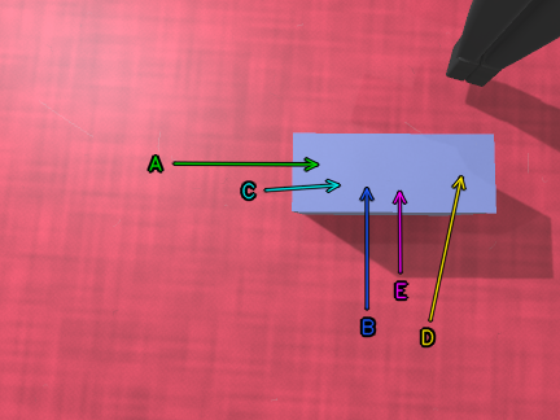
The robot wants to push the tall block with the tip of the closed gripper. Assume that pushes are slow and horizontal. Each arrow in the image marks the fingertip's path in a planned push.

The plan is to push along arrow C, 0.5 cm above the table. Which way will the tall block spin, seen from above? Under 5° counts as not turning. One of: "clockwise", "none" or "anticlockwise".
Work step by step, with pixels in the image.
The push goes from (265, 190) to (337, 185).
In the image, it goes mostly right.
The center of mass is at (382, 181). Projected to the push's height, it's at (376, 186).
The push's line passes through the center of mass.
Pushing right, through the center of mass, slides it with almost no turn.
Answer: none
